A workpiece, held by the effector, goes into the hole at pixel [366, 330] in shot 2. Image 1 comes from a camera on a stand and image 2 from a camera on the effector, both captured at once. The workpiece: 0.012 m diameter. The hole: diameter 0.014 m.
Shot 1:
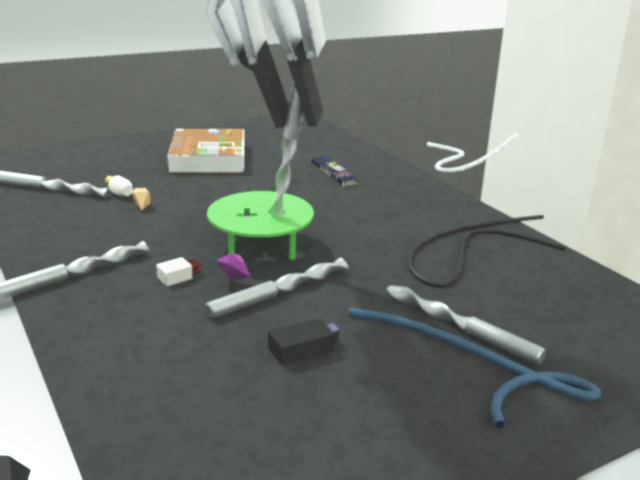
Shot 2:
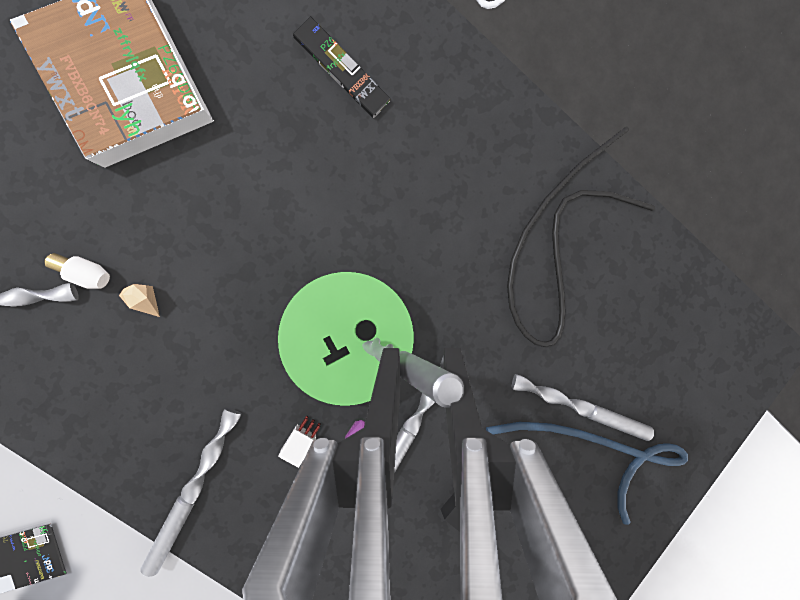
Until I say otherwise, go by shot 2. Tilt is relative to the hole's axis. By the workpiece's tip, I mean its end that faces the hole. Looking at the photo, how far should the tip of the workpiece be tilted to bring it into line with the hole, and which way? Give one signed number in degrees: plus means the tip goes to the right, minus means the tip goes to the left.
10°
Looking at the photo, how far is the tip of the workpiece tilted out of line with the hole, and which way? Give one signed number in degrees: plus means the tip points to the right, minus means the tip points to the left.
-10°
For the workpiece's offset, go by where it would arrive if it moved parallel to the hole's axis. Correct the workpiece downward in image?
No
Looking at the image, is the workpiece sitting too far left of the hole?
No
